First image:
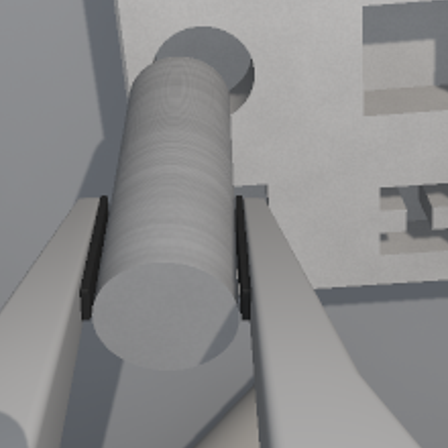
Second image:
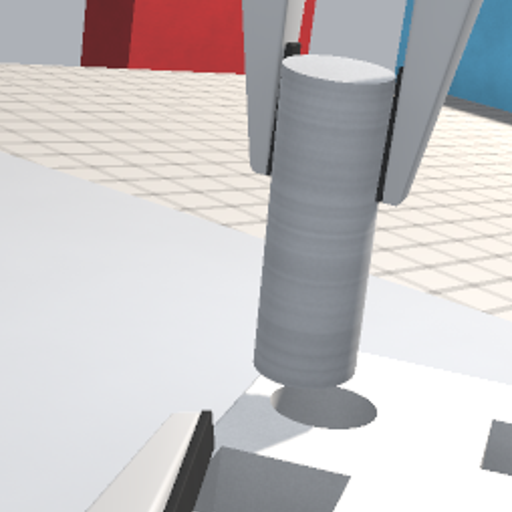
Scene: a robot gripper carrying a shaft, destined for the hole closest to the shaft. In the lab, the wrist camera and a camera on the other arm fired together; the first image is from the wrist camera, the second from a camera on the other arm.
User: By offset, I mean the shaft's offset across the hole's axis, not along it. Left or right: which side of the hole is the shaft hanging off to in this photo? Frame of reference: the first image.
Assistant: left
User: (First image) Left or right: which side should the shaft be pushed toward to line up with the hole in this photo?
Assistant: right
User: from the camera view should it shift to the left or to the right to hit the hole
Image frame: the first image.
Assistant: to the right
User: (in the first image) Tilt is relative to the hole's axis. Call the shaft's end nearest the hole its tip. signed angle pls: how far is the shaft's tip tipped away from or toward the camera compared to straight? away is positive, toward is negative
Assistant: -6°
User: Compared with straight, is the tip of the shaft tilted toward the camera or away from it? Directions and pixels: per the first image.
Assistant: The tip is tilted 6° toward the camera.
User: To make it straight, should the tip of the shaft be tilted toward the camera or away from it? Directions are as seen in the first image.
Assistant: The tip should be tilted 6° away from the camera.
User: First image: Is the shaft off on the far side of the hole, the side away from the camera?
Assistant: Yes
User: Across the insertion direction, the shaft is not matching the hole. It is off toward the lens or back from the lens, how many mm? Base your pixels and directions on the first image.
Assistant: Back from the lens, 3 mm.
